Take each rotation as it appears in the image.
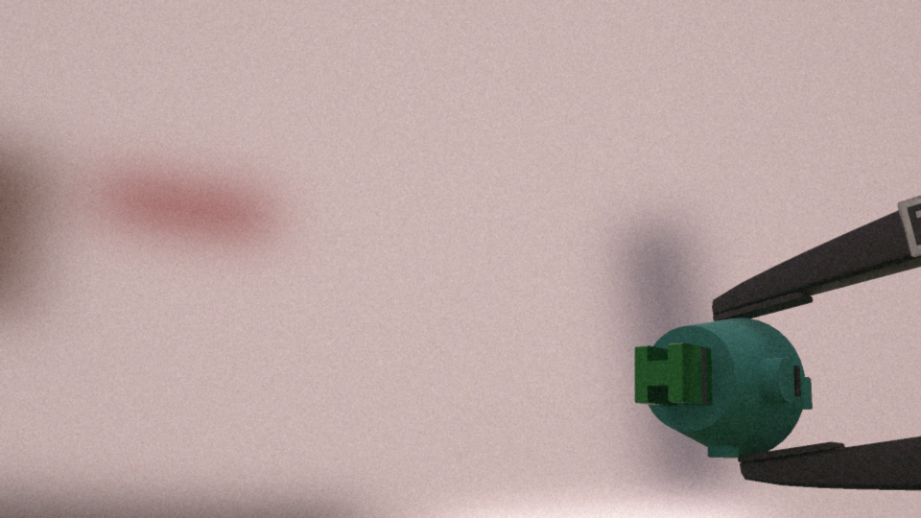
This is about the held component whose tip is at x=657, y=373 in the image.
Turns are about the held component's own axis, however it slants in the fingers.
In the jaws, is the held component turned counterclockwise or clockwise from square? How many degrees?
9 degrees clockwise
